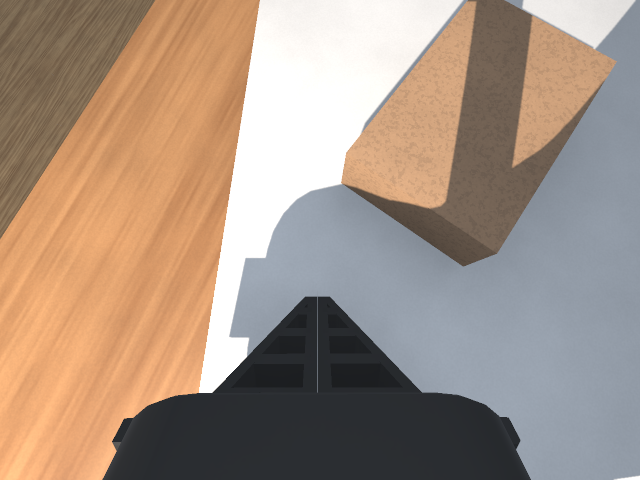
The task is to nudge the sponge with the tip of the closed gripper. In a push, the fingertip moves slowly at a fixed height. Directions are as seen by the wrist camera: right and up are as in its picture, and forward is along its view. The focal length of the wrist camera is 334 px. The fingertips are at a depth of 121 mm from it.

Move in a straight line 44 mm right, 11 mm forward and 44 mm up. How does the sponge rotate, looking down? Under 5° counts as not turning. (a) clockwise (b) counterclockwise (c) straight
c
